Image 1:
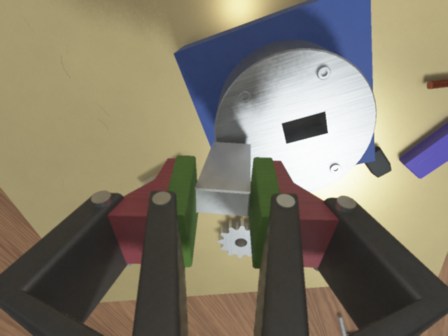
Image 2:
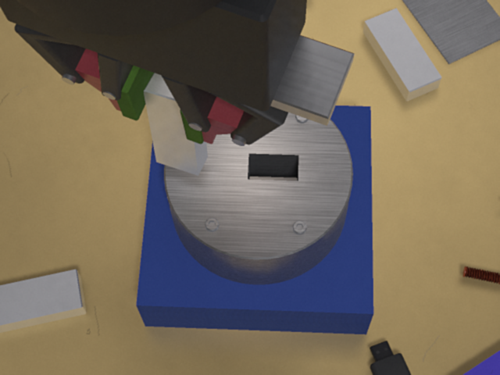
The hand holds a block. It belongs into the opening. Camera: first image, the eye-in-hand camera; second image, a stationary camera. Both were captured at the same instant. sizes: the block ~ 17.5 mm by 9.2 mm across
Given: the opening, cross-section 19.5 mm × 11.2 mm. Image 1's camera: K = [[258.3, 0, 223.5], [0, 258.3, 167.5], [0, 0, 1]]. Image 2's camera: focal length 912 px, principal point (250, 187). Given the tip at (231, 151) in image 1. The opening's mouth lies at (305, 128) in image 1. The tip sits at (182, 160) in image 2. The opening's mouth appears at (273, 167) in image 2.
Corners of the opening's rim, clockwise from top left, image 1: (281, 123), (325, 110), (328, 133), (286, 144)
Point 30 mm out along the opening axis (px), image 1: (323, 162)
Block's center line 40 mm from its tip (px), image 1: (223, 196)
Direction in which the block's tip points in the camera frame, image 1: [0.09, -0.42, 0.90]
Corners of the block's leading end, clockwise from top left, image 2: (167, 145), (206, 158), (197, 175), (158, 162)
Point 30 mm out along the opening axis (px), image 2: (273, 130)
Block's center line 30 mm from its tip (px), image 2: (175, 112)
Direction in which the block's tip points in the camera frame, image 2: [0.02, 0.54, 0.84]
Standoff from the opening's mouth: 4 mm
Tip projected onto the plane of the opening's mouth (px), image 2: (183, 164)
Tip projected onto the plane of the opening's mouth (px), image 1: (231, 148)
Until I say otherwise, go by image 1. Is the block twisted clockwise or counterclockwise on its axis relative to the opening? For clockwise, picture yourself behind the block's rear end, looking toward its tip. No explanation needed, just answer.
Clockwise
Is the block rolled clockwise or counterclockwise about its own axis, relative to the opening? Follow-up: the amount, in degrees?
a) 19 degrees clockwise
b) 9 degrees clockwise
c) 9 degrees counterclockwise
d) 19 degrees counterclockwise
a
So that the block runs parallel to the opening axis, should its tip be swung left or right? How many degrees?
Left, 1 degree
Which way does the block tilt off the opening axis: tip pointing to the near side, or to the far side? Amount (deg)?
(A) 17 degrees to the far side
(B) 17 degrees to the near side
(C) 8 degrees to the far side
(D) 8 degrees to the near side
C
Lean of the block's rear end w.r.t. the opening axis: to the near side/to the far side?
Near side
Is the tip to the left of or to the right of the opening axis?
Left
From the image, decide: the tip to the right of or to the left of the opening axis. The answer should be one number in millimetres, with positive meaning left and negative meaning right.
35
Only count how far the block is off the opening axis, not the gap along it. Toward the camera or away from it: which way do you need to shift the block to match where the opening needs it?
Toward
